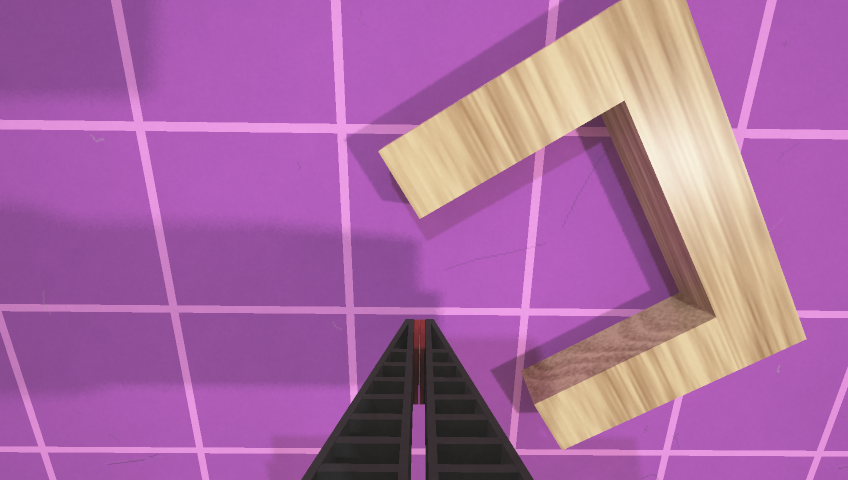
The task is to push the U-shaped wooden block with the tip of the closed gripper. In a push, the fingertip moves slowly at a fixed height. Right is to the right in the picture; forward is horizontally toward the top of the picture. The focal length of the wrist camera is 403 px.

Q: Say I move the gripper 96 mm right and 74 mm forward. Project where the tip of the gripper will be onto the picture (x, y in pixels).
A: [818, 74]

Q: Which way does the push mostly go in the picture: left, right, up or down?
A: right

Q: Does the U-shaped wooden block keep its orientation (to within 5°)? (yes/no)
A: no
